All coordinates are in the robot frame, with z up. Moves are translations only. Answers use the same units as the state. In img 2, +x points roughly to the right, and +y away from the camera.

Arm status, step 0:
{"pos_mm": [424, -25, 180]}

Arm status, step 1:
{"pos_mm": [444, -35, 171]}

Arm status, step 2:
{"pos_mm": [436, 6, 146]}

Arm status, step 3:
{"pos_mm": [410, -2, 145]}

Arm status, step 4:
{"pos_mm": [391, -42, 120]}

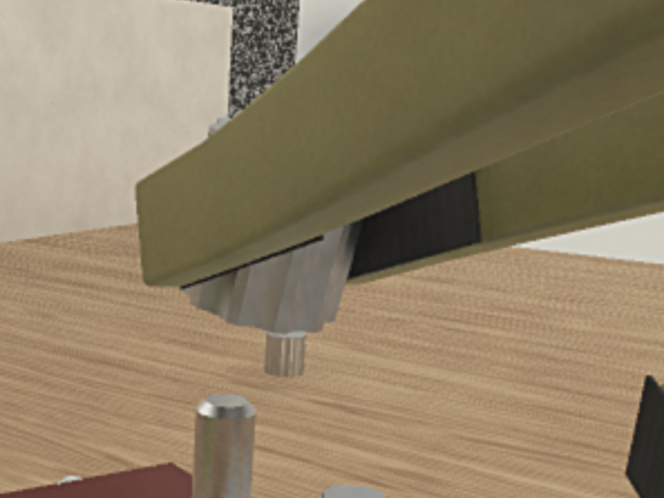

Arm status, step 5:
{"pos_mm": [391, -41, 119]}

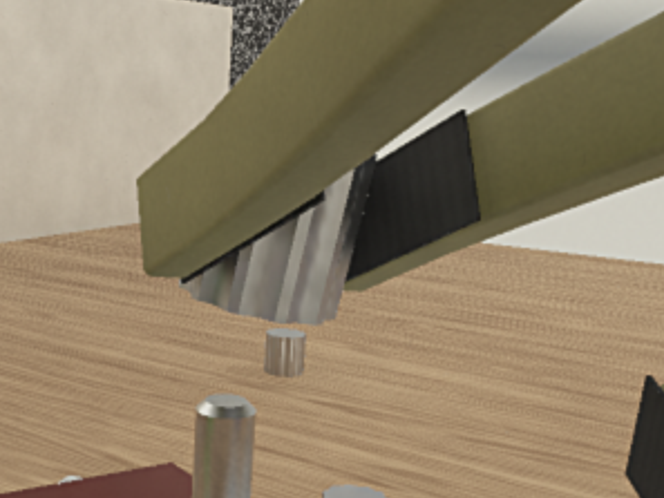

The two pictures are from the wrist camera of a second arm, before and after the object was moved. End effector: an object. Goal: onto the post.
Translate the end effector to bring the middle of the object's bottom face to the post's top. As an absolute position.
[388, -42, 106]

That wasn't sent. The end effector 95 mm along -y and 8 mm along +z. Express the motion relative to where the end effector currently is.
[0, -95, 8]

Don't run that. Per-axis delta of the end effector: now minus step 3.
[-19, -39, -26]
